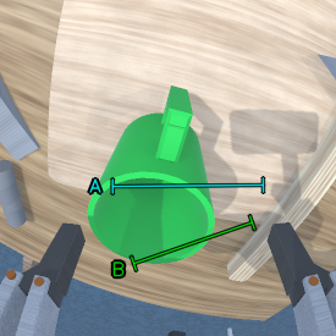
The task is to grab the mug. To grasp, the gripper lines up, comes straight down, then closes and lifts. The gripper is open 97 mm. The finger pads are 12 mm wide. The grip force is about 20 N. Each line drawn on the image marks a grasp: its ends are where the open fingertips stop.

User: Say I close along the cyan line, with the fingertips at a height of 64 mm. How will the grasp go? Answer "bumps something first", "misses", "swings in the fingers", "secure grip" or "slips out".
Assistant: bumps something first
